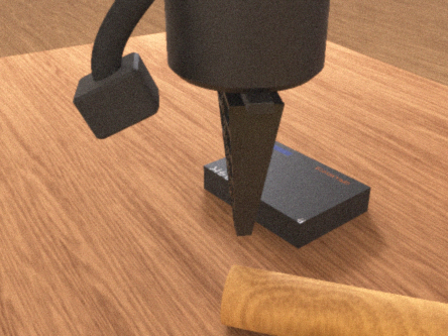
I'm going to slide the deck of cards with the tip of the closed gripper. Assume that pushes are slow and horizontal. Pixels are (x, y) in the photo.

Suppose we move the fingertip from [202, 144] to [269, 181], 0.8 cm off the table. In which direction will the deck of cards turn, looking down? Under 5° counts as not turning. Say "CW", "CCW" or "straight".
straight
